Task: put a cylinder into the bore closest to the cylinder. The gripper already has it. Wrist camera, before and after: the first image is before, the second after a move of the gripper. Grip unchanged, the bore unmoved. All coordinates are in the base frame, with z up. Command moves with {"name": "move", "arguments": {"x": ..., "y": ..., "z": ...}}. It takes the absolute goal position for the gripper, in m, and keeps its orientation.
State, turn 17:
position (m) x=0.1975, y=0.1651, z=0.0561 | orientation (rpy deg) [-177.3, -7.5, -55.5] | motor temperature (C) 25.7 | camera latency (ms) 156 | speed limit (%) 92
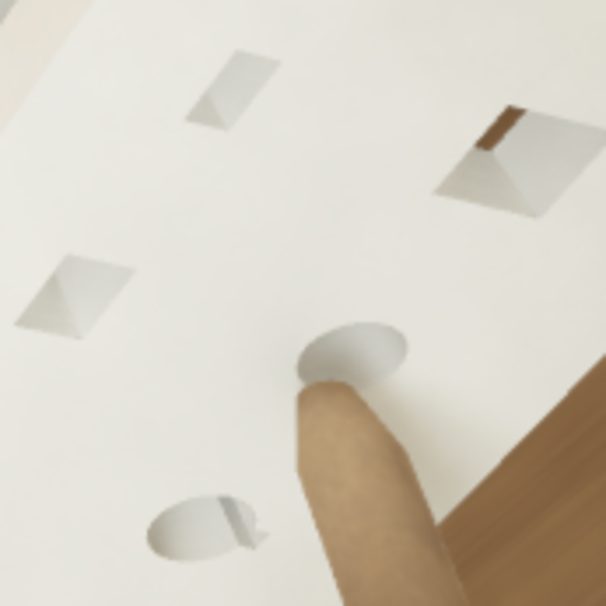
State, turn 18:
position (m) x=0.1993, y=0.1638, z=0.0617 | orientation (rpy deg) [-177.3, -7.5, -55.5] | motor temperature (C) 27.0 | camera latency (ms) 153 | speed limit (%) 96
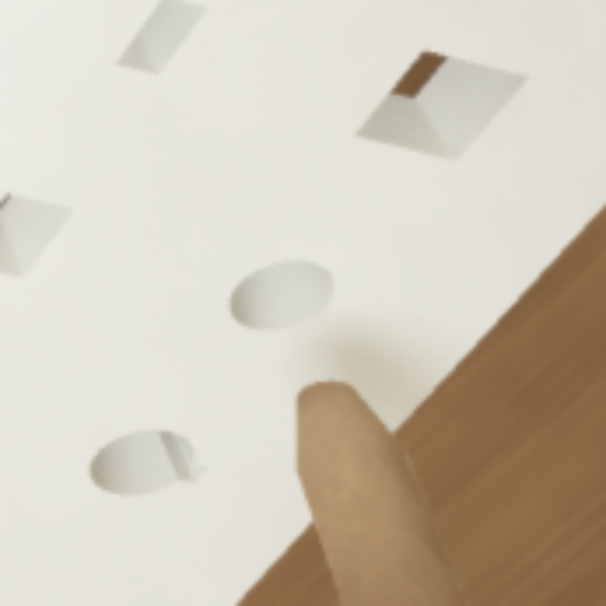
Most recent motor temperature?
27.0 C
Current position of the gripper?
x=0.1993, y=0.1638, z=0.0617
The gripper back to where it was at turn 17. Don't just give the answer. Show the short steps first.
Now at x=0.1993, y=0.1638, z=0.0617
Move by x=-0.0018, y=0.0013, z=-0.0056
x: 0.1993 - 0.0018 = 0.1975
y: 0.1638 + 0.0013 = 0.1651
z: 0.0617 - 0.0056 = 0.0561
=> {"name": "move", "arguments": {"x": 0.1975, "y": 0.1651, "z": 0.0561}}
